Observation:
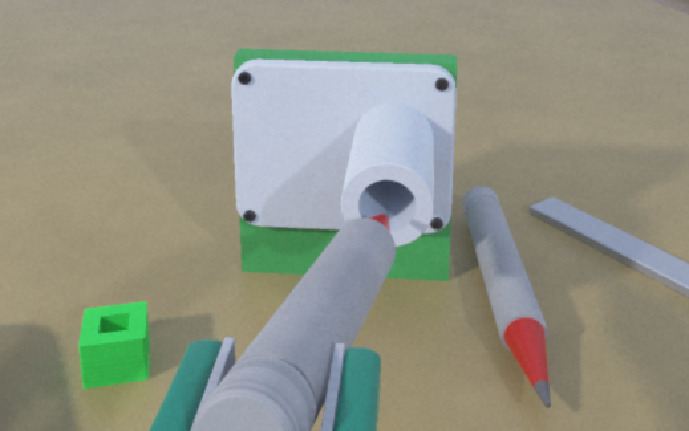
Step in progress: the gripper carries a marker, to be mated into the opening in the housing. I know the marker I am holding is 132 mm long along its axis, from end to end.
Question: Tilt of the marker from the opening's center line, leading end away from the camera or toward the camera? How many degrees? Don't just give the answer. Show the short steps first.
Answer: Leading end at (386, 214)
50 mm back along its center line: (353, 267)
If it were straight, that would be at (376, 312)
The difference has a component of 38.3 px toward the camera
At about 3.47 px/mm, that's 38.3 / 3.47 = 11.0 mm
Its tail end leans asin(11.0 / 50) = 13° that way, so its leading end points away from the camera
=> away, 13°
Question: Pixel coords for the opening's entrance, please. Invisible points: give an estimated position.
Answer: (387, 206)
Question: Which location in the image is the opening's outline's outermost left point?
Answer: (358, 203)
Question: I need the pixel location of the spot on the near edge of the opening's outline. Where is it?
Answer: (389, 180)
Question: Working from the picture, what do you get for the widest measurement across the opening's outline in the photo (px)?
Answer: 58 px
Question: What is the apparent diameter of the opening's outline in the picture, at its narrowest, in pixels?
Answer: 52 px
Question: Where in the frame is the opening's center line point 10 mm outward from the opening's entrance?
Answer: (385, 222)
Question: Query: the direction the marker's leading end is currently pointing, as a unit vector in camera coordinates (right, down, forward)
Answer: [0.18, -0.05, 0.98]
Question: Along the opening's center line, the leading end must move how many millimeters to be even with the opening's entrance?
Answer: 6.4 mm
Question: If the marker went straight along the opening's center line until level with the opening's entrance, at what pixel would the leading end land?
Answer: (387, 204)
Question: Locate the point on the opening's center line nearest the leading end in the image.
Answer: (386, 216)
